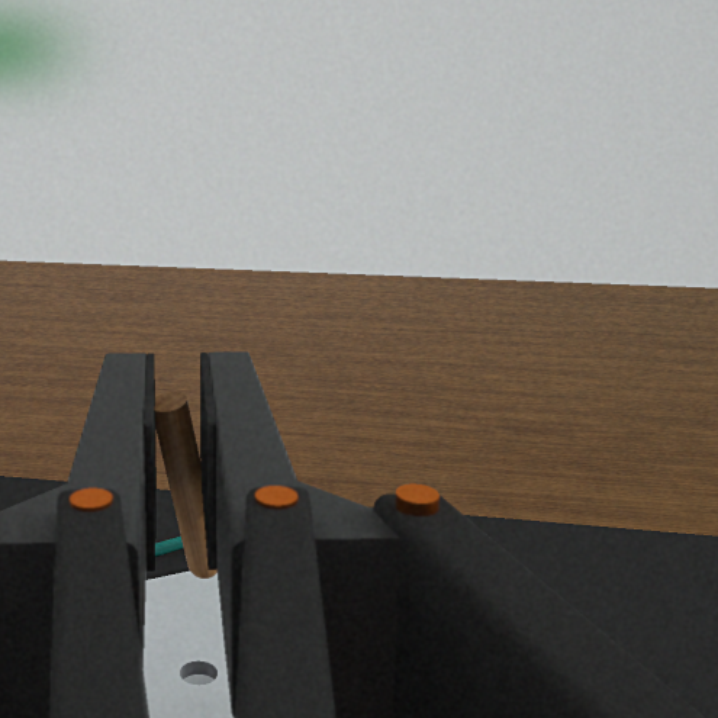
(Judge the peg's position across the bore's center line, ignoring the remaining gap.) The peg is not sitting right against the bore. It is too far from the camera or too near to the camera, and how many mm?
Too far from the camera, by 4.5 mm.
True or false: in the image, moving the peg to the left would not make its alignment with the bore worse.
True
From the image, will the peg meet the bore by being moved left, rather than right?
Yes
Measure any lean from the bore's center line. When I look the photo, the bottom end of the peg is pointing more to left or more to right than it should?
right
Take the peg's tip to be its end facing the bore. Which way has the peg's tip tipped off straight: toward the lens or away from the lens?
Away from the lens, by 10°.
